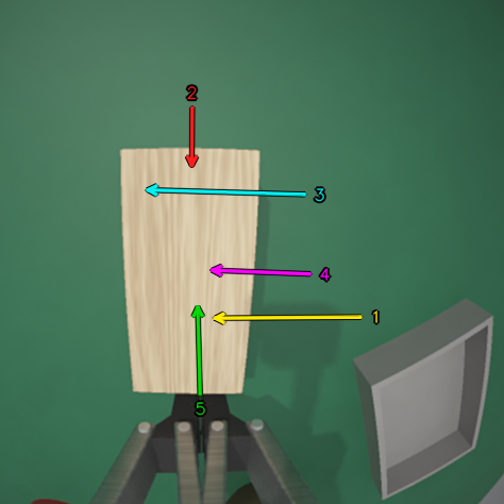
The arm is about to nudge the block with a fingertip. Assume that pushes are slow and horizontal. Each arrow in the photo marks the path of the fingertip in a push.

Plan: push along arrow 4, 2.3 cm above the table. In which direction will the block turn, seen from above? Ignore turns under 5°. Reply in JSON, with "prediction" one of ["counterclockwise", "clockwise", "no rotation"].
{"prediction": "no rotation"}
